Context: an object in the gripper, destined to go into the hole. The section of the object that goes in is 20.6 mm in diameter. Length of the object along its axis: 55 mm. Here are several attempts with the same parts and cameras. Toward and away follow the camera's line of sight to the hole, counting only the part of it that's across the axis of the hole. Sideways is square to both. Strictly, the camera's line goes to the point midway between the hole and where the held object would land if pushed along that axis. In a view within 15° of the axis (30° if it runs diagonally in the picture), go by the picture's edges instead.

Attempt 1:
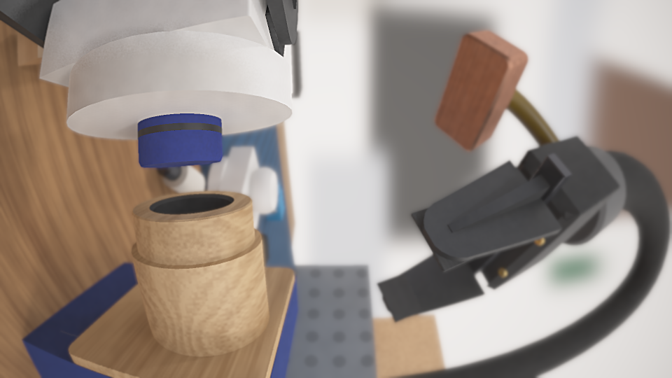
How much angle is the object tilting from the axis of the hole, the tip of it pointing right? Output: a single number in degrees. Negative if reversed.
-0.7

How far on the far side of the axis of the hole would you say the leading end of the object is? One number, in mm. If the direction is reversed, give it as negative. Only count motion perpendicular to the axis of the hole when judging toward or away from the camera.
-10.5
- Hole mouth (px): [191, 202]

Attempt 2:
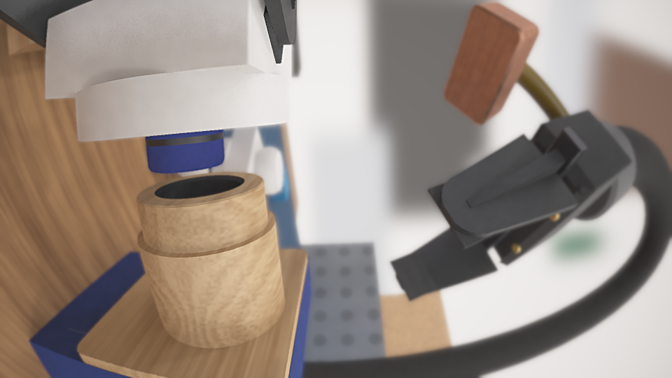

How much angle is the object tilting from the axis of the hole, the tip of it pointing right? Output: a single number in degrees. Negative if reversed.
-1.9
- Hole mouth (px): [199, 185]

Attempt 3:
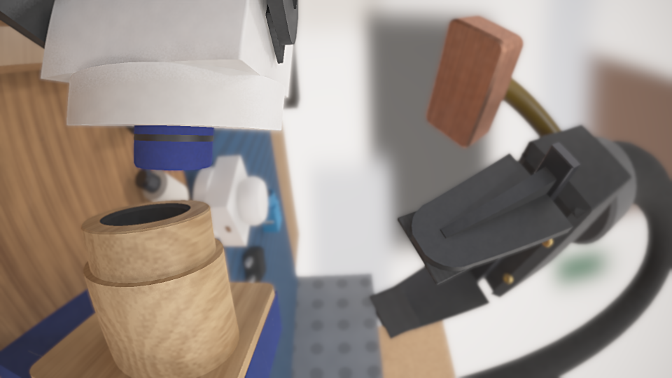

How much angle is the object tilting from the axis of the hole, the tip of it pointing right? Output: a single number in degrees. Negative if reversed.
-6.0

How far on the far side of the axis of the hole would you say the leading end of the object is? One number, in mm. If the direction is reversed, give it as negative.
1.1
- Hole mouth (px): [145, 213]

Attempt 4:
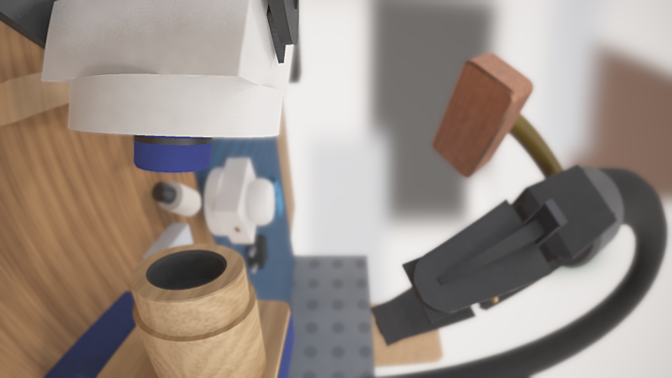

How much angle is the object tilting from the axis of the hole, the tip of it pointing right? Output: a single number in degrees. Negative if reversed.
-7.2

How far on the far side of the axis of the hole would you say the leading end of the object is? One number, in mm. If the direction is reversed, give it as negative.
0.6
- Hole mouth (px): [186, 267]

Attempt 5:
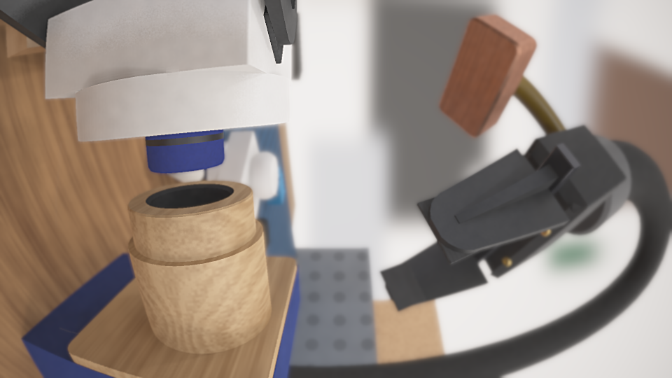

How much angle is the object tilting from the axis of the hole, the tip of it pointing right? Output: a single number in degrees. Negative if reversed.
0.0

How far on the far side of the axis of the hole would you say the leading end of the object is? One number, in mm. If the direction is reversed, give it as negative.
0.0
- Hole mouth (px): [189, 194]
